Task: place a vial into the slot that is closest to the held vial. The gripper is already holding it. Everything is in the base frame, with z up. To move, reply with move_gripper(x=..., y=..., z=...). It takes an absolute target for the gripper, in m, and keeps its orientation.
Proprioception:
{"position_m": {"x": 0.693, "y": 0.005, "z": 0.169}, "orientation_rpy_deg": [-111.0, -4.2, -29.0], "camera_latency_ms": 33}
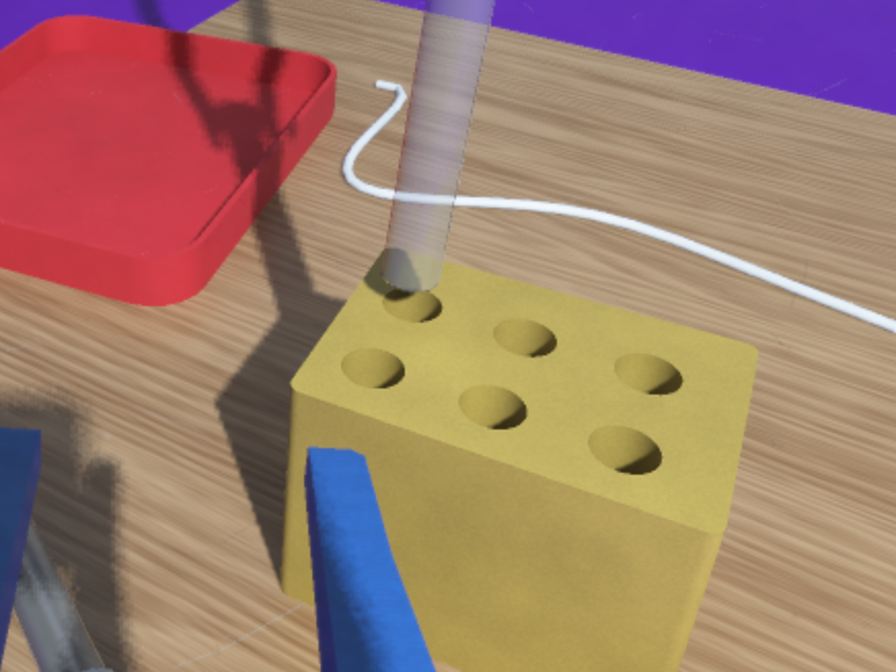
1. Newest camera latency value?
33 ms

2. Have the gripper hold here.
move_gripper(x=0.693, y=0.005, z=0.169)
